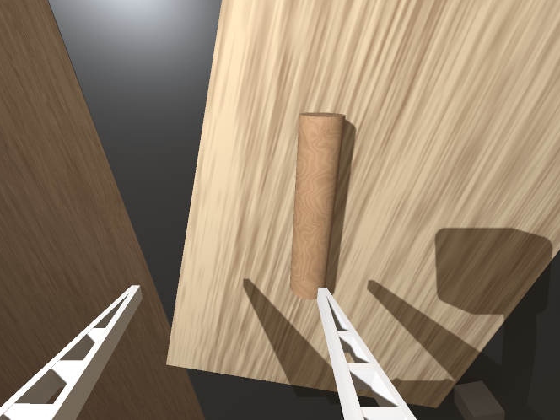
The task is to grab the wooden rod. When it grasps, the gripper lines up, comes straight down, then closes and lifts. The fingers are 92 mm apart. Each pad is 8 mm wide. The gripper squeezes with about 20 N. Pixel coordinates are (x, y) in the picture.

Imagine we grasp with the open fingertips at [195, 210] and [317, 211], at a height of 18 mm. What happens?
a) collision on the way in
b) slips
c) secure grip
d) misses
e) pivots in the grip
a
